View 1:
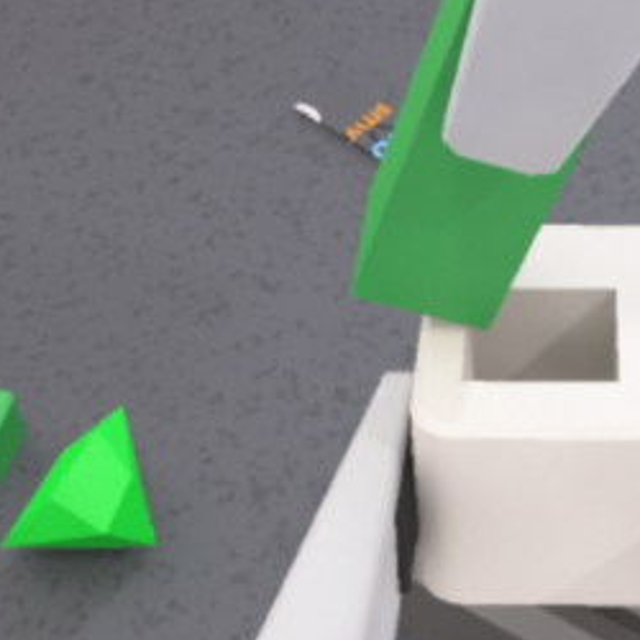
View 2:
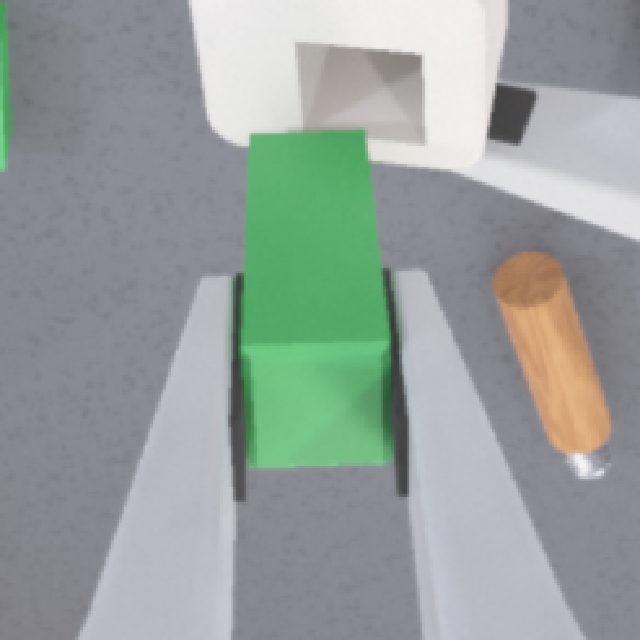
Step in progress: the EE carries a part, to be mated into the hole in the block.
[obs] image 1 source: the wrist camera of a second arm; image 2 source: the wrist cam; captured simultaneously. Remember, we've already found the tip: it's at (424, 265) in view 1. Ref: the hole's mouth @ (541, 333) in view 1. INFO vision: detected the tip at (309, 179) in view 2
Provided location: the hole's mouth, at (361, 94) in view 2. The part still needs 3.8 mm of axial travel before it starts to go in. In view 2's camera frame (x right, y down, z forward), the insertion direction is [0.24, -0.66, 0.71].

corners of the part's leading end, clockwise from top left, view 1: (374, 205), (486, 235), (477, 327), (358, 297)
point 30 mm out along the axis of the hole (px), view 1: (539, 81)
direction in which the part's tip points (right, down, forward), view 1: [-0.32, 0.66, 0.68]
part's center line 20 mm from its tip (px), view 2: (312, 260)
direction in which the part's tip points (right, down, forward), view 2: [0.01, -0.38, 0.92]
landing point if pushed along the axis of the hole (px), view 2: (315, 158)
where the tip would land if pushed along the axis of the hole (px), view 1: (426, 294)
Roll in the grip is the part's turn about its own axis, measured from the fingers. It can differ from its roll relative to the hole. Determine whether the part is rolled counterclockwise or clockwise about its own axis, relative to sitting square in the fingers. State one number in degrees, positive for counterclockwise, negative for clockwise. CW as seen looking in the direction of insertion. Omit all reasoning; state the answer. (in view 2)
0
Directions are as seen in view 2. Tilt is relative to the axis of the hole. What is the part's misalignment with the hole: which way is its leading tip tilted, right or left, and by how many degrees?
Left, 9 degrees
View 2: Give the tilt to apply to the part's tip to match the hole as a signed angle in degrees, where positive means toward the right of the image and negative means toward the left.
+9°
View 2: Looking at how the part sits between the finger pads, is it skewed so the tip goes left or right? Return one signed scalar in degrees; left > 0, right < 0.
0
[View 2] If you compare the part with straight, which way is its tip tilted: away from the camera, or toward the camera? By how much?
Away from the camera, 23 degrees
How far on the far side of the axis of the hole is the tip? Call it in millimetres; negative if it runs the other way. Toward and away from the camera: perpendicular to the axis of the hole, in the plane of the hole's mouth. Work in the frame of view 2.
13.9
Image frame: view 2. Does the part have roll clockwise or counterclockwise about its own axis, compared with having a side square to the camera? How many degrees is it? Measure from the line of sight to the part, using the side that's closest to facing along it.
0°
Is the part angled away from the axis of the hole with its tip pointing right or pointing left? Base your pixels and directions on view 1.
left
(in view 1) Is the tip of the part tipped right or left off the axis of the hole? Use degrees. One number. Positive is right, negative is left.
-18
